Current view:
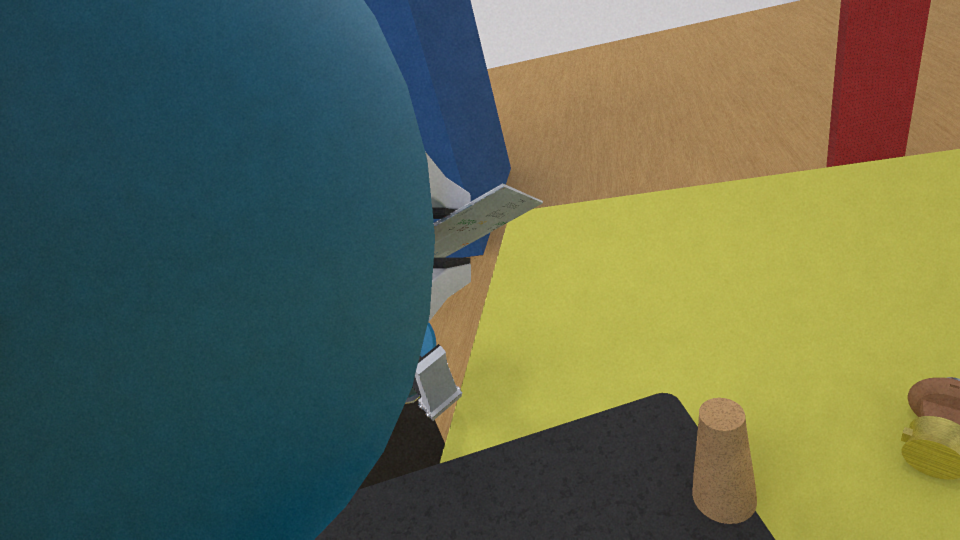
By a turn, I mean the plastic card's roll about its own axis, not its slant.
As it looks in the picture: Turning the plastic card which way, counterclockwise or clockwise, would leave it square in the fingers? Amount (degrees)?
Clockwise, 28°
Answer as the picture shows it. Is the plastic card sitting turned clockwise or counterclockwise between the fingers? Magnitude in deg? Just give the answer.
Counterclockwise, 28°
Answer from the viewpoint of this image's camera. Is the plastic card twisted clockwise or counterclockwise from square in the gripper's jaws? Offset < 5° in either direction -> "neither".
Counterclockwise
